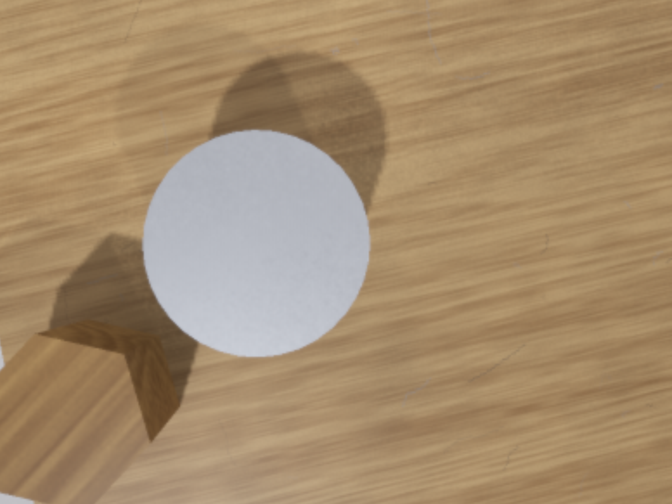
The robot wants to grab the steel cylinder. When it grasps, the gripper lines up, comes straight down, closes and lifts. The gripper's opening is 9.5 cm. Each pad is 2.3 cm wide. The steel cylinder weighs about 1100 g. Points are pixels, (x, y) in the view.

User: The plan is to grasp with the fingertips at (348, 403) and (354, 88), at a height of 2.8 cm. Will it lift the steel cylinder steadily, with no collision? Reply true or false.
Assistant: false
